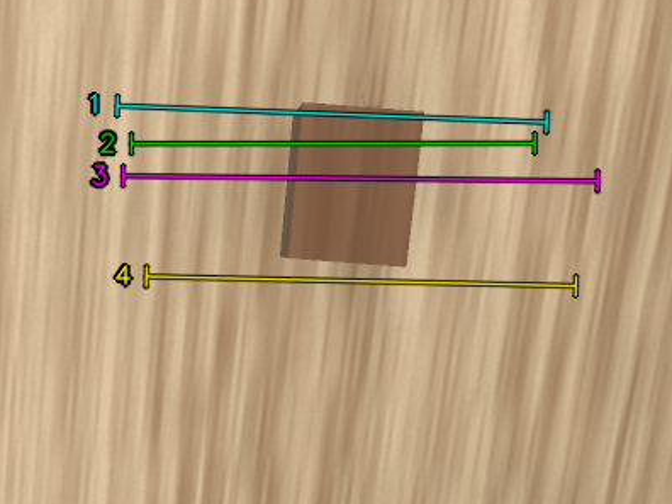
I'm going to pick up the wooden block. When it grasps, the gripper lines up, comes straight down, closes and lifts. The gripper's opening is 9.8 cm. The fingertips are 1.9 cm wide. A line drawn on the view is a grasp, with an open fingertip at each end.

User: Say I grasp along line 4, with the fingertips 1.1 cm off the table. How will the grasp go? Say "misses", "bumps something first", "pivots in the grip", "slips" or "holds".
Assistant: holds
